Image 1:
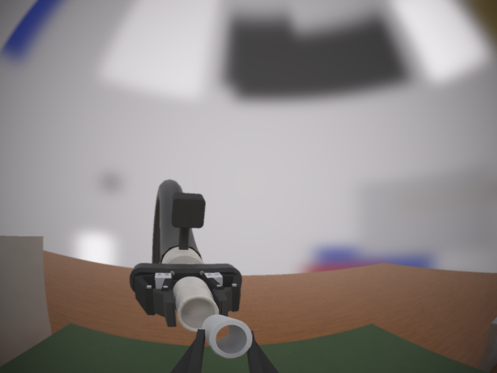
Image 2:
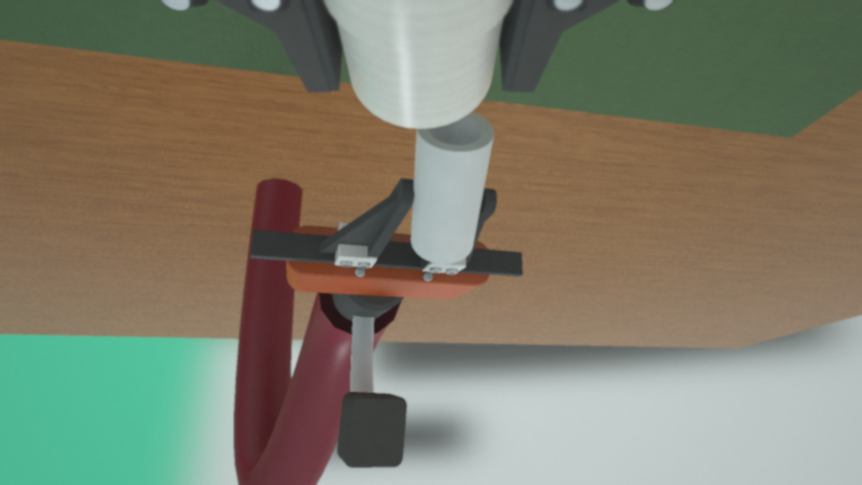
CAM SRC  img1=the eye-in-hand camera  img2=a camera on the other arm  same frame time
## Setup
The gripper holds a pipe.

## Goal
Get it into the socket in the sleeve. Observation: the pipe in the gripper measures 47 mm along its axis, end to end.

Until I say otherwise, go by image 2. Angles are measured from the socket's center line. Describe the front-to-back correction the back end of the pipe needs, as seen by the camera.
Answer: Leaning away from the camera
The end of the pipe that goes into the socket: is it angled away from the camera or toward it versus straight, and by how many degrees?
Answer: Away from the camera, 23.8°
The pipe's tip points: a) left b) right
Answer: b
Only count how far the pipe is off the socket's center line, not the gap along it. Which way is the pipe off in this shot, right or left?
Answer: It's off to the right.
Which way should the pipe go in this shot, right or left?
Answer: It should go left.
